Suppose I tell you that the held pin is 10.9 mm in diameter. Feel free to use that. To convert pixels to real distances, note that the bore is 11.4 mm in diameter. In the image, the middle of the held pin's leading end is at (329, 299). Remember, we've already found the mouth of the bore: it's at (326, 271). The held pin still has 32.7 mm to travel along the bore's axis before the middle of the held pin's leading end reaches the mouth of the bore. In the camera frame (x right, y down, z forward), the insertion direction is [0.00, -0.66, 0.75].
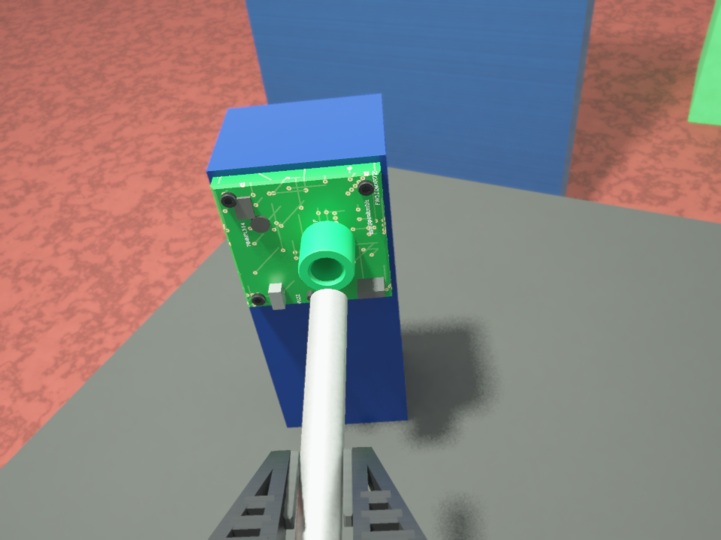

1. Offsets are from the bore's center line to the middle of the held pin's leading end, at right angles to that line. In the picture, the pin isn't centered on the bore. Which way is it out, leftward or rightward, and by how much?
Rightward, 1.3 mm

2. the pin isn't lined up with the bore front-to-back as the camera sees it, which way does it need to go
back, away from the camera

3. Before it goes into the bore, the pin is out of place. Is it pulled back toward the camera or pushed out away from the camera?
Pulled back

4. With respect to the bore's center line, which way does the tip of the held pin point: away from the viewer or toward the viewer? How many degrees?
toward, 13°

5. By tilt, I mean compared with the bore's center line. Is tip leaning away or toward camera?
toward
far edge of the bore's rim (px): (325, 283)
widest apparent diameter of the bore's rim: 32 px
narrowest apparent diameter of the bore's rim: 24 px
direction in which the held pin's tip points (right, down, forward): [0.01, -0.81, 0.59]
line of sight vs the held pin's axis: 57°
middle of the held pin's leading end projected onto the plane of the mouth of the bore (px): (332, 231)
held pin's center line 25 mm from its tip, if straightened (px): (325, 365)
